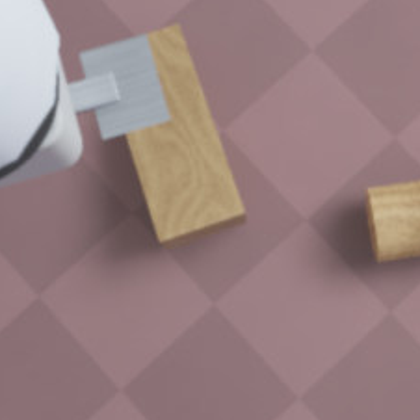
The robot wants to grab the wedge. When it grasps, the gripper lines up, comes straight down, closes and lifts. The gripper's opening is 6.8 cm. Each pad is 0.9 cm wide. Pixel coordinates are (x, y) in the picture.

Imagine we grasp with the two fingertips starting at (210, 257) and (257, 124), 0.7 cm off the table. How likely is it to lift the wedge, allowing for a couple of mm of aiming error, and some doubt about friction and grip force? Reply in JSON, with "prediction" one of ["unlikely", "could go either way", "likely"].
{"prediction": "unlikely"}
